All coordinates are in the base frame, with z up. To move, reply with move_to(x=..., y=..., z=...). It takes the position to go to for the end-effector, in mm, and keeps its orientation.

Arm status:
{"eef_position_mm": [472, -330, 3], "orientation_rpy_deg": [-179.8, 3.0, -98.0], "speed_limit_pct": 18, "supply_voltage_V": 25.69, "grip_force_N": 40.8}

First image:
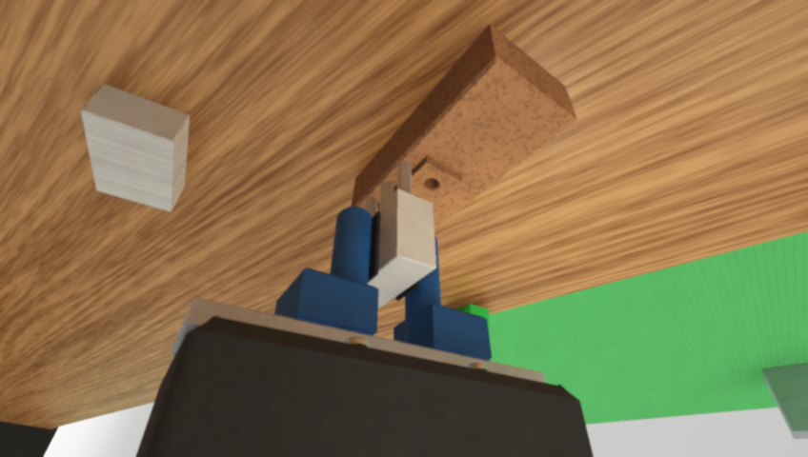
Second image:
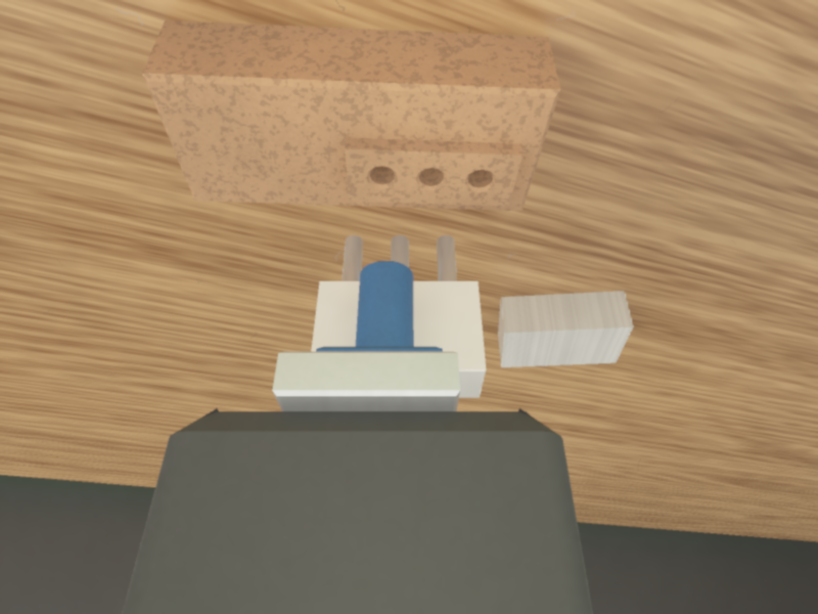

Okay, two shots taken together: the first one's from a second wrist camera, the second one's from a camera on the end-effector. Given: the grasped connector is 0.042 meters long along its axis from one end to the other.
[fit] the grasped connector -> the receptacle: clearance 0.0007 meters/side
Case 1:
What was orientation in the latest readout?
[-179.8, 3.0, -98.0]
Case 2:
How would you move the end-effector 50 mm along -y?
move_to(x=472, y=-380, z=3)
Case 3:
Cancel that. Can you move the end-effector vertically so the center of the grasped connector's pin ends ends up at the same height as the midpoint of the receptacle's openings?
move_to(x=472, y=-330, z=-3)
